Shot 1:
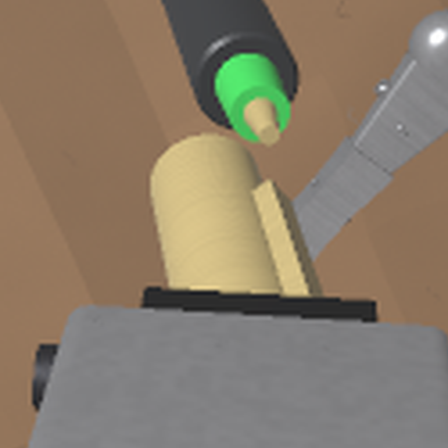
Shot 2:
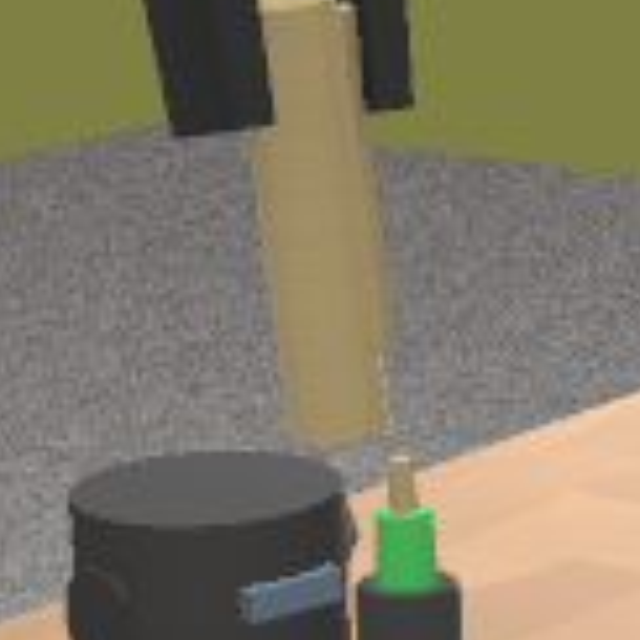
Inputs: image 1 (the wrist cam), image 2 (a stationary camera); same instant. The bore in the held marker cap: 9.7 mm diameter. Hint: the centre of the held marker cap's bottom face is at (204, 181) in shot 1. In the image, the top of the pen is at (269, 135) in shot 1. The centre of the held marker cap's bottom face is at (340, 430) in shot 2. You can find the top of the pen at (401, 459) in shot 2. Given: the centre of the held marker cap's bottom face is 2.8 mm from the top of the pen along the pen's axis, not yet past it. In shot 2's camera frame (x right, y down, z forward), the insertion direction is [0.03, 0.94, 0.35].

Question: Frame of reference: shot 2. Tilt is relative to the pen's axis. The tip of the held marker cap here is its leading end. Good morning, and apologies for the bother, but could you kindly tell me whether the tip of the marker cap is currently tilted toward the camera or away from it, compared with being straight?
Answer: Away

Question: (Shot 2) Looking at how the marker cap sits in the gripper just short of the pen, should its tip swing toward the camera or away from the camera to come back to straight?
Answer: Its tip should swing 2° toward the camera.

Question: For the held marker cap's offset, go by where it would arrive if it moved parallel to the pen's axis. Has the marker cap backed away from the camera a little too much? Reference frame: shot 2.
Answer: Yes
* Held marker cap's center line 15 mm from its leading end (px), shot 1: (222, 250)
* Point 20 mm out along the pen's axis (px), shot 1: (302, 209)
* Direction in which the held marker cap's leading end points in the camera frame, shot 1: [-0.14, -0.53, 0.84]
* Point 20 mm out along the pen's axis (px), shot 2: (394, 309)
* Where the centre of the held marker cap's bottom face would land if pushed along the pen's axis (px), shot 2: (341, 451)
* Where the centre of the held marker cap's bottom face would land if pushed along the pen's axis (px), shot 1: (201, 171)

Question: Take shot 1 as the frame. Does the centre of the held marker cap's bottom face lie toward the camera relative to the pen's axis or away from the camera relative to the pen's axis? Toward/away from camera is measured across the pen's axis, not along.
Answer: Away

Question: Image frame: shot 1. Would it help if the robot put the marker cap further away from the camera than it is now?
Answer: No
